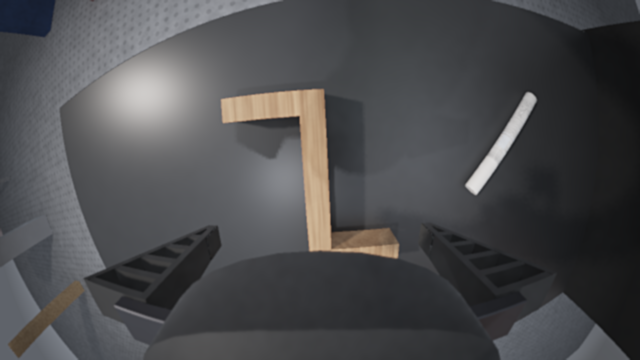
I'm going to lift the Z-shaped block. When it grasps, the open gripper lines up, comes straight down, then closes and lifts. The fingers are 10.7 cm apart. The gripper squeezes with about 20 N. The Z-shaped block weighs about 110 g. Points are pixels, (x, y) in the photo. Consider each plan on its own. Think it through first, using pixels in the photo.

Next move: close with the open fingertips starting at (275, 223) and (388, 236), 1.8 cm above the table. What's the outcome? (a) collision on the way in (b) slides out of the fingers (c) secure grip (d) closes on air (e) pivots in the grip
Way in: a finger hits the Z-shaped block at (392, 244).
Answer: a

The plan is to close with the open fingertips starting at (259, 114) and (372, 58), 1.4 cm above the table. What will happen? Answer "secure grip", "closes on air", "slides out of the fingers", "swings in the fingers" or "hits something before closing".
Way in: a finger hits the Z-shaped block at (255, 119).
Answer: hits something before closing

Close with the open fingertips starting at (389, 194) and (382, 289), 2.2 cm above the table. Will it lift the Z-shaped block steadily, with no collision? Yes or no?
Way in: clear.
The fingers overlap it by 1.1 cm from their tips.
Width at the pads: 1.8 cm
Once gripped, the pads press on it head-on.
Weight: about 110 g
Center of mass: (316, 182), 9.2 cm horizontally from the middle of where it's gripped
The pads can hold that.
Answer: Yes

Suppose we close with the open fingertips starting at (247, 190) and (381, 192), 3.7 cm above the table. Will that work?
Way in: clear.
Between the pads: nothing. They close 0.4 cm short of it.
Answer: No

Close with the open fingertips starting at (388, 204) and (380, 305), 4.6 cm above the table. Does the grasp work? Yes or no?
Way in: clear.
Between the pads: nothing. They close 1.3 cm short of it.
Answer: No
